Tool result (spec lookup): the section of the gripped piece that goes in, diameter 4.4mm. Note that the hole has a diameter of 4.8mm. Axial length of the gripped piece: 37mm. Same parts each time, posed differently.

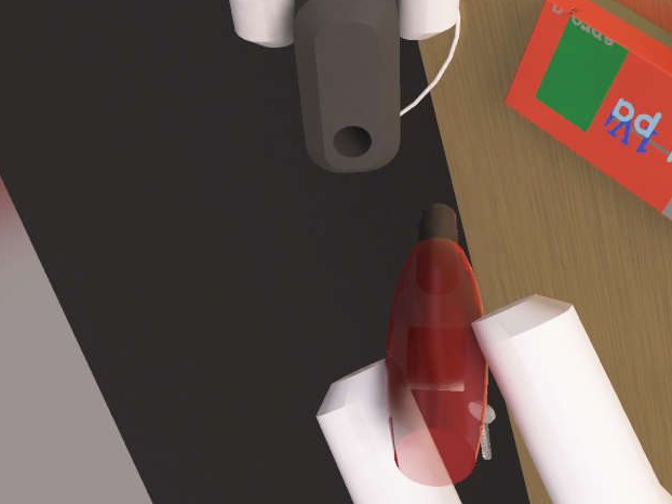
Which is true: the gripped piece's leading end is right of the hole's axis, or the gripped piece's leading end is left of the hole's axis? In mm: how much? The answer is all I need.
9 mm right

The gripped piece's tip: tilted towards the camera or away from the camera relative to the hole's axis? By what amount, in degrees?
14° away

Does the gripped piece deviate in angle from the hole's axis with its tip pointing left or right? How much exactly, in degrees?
6° right

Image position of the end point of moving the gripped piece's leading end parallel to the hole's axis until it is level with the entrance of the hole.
(428, 162)

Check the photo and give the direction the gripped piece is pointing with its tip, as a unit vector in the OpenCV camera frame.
[0.11, -0.51, 0.85]

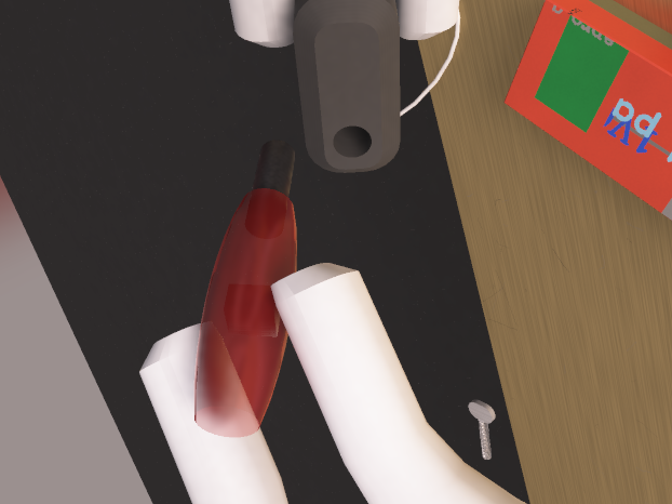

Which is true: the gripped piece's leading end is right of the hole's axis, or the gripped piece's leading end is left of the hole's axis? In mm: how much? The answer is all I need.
9 mm left

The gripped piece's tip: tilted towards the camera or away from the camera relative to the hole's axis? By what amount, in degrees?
5° towards

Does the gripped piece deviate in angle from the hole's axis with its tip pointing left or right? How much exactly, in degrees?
5° right

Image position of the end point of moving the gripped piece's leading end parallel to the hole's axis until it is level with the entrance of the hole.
(278, 150)

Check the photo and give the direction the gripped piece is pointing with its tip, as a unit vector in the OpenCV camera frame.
[0.06, -0.75, 0.66]

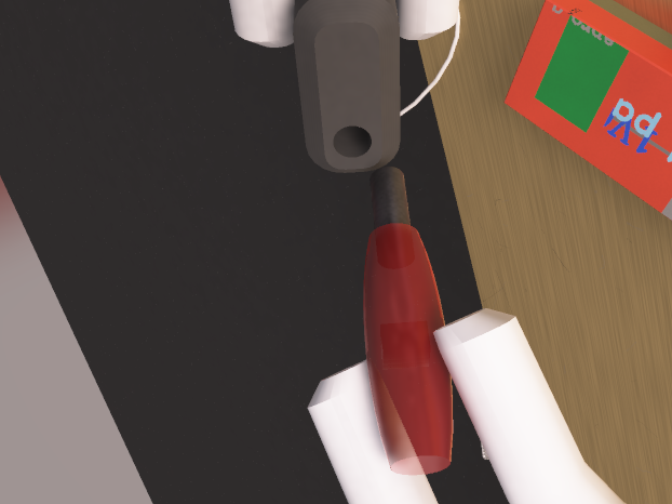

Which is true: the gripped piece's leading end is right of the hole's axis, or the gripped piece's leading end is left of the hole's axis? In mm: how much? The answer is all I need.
4 mm right

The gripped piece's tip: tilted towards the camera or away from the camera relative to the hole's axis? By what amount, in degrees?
12° towards

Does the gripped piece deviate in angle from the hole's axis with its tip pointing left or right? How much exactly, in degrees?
1° left

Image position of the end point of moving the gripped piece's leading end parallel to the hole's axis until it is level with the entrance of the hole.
(386, 170)

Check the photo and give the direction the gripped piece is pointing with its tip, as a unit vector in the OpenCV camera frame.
[-0.06, -0.82, 0.56]

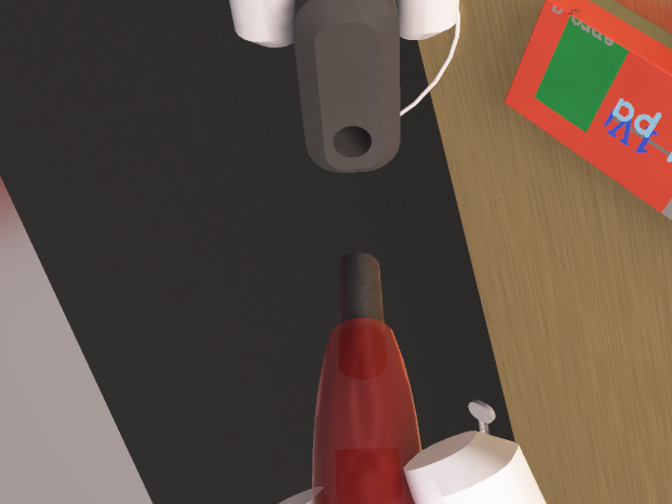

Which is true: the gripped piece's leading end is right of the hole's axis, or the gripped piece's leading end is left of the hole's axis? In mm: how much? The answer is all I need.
0 mm

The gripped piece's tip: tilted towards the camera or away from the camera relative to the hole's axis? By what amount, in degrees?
0°

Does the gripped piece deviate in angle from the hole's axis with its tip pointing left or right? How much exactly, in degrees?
0°

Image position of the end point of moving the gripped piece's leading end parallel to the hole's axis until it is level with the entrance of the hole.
(352, 142)

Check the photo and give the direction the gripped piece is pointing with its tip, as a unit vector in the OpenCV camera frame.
[-0.03, -0.69, 0.72]

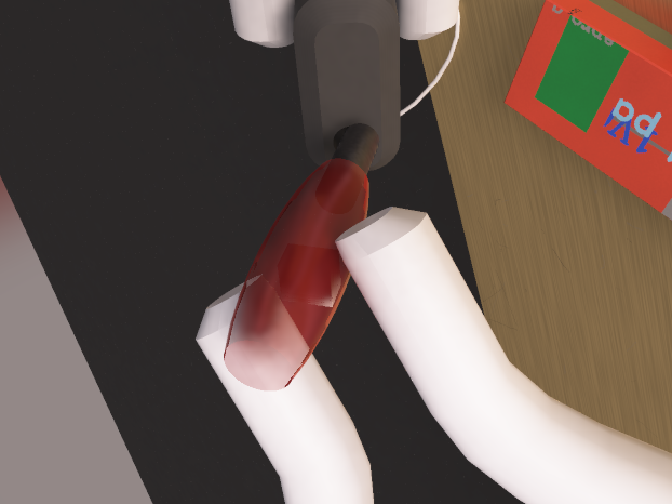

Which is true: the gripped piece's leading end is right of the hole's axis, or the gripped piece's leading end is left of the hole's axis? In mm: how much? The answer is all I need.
1 mm right

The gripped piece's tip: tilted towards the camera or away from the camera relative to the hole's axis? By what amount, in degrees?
6° away

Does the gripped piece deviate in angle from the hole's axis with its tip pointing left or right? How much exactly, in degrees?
15° right

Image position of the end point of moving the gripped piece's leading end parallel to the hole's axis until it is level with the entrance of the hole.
(361, 127)

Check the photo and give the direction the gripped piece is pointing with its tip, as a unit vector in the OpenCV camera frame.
[0.24, -0.61, 0.75]

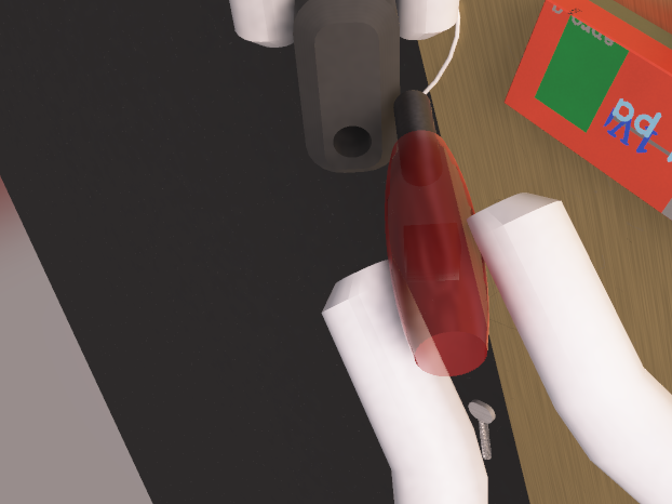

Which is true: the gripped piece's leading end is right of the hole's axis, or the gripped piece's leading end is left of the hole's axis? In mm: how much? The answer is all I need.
8 mm right

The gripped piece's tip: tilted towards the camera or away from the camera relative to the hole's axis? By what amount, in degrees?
0°

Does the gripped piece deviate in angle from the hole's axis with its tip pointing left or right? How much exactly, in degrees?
0°

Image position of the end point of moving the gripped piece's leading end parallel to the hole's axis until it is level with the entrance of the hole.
(411, 102)

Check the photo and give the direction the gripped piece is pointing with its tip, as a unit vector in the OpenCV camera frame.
[-0.03, -0.69, 0.72]

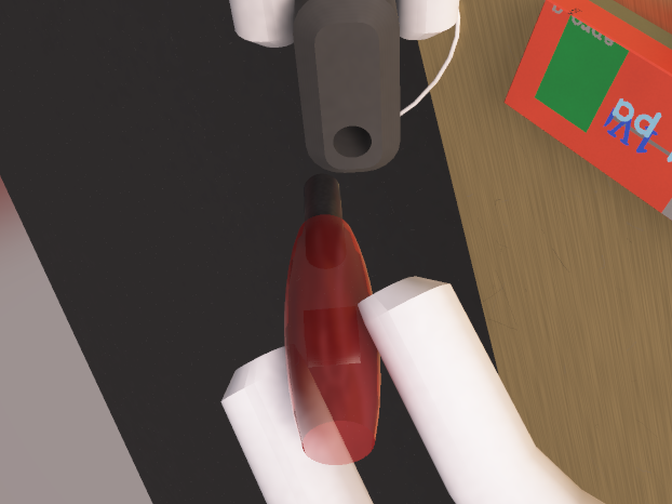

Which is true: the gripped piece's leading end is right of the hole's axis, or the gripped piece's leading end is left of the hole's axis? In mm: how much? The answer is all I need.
4 mm left

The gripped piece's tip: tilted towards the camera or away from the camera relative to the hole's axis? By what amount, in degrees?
5° away

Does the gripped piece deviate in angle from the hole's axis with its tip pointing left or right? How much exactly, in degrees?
2° left

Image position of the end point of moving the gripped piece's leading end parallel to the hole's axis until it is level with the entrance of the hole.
(321, 160)

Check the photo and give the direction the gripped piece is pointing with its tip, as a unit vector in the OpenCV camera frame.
[-0.07, -0.63, 0.78]

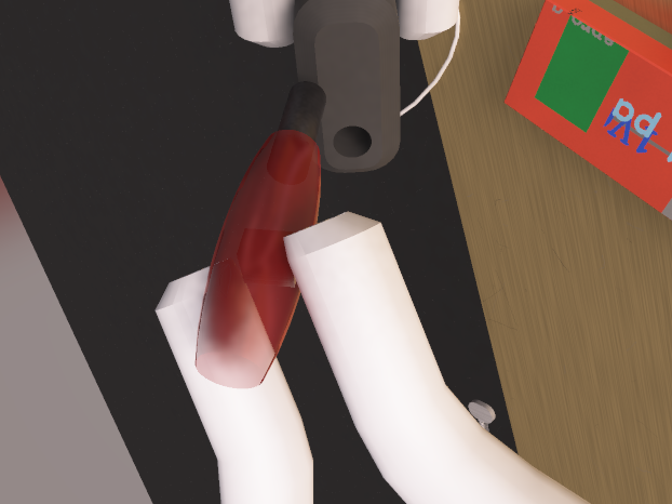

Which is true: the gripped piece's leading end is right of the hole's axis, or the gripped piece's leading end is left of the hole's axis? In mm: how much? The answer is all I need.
5 mm left

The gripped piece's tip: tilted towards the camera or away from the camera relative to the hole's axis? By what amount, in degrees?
6° towards

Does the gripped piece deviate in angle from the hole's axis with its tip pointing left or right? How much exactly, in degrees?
10° right

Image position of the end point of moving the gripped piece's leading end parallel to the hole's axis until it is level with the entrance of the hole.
(308, 93)

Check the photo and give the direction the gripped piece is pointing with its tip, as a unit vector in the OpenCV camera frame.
[0.14, -0.76, 0.63]
